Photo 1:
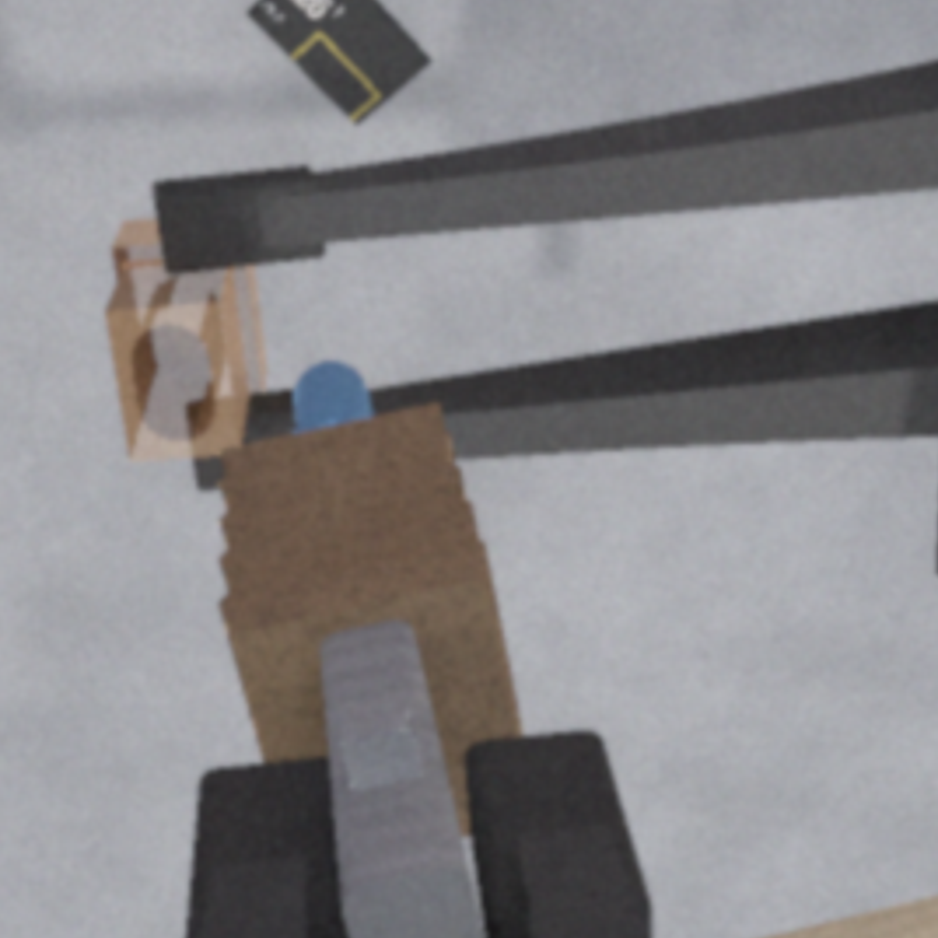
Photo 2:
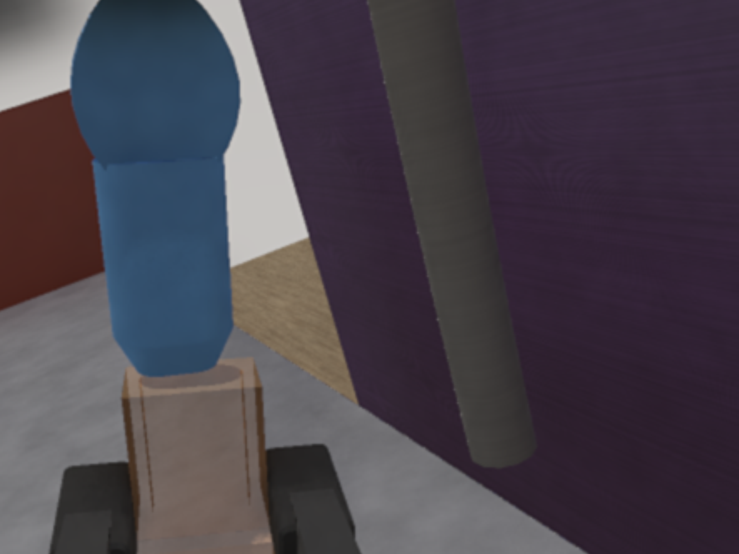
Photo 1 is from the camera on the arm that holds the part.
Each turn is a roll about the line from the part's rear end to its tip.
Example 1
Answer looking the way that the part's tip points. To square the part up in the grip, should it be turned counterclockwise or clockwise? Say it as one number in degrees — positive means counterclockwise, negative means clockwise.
-7

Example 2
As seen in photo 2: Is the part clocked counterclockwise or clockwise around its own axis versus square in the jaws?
counterclockwise

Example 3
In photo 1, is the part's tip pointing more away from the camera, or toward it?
away
